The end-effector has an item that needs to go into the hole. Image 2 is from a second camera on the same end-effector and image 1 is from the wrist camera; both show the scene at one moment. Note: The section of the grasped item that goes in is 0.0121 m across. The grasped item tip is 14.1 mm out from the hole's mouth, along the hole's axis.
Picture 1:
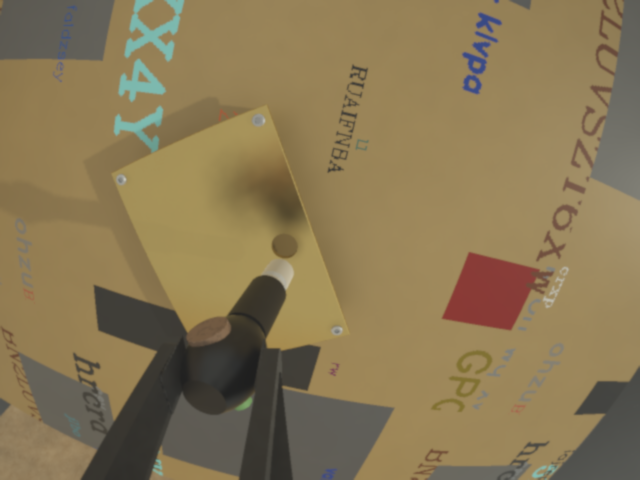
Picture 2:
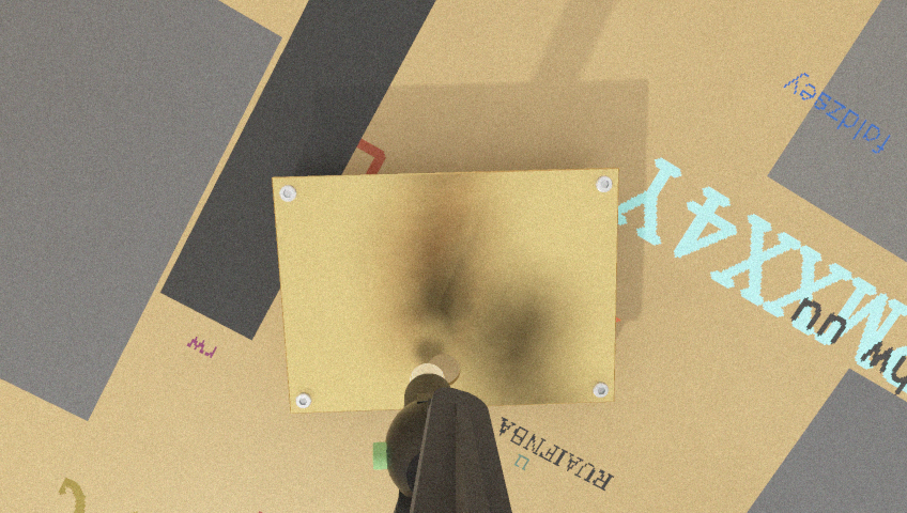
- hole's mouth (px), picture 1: (284, 246)
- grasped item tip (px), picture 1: (280, 270)
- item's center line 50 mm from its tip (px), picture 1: (241, 336)
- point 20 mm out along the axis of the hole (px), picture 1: (278, 264)
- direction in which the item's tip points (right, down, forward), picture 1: [0.18, -0.33, 0.93]
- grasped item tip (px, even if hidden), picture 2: (427, 380)
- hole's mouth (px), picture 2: (443, 370)
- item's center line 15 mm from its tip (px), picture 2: (428, 392)
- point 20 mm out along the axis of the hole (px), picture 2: (444, 391)
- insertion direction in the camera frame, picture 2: [-0.03, -0.18, 0.98]
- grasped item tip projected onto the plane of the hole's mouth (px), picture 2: (427, 365)
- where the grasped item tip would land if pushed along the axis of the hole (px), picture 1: (284, 258)
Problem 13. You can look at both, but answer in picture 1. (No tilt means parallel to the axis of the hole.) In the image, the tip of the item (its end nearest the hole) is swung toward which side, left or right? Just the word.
right
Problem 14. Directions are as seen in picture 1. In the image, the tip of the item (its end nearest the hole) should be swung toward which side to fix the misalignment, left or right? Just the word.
left
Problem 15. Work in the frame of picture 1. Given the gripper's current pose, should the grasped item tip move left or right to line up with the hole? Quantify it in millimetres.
left, 1.9 mm
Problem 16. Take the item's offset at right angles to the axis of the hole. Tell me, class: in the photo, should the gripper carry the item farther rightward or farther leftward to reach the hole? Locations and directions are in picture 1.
It should carry it farther leftward.
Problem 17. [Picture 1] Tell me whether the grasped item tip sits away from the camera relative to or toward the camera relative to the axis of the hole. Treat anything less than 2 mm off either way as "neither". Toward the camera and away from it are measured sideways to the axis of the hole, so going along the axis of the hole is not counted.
away
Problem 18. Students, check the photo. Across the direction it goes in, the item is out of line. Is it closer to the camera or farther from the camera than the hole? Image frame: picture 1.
Farther
